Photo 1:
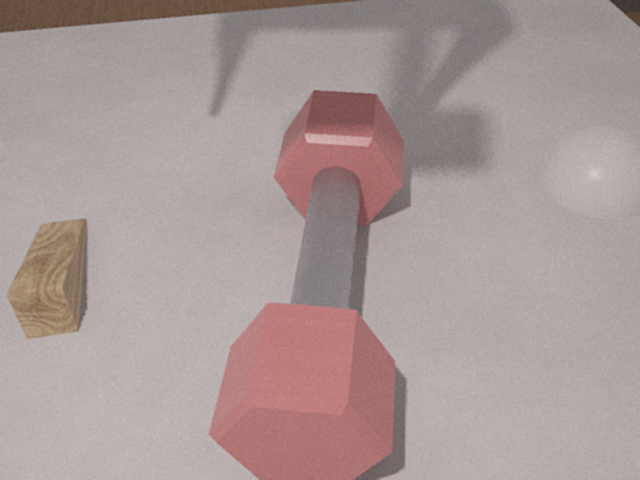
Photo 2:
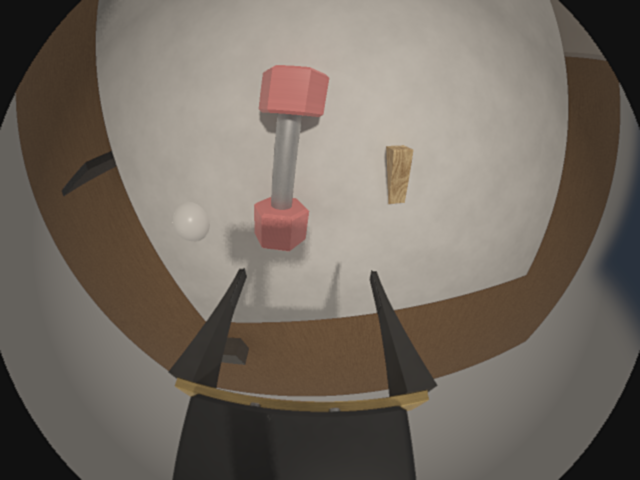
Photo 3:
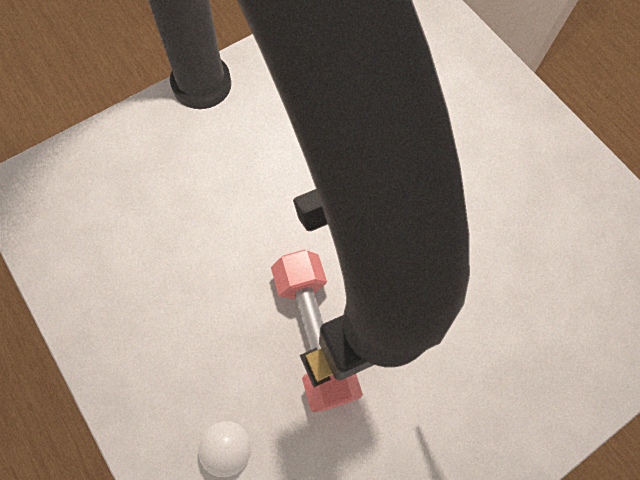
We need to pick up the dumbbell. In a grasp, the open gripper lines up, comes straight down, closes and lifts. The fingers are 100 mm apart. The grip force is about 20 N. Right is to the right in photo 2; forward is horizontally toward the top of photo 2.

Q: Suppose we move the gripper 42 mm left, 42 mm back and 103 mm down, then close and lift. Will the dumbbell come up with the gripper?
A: No.

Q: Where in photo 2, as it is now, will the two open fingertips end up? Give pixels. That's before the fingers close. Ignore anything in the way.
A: (245, 243) and (319, 244)
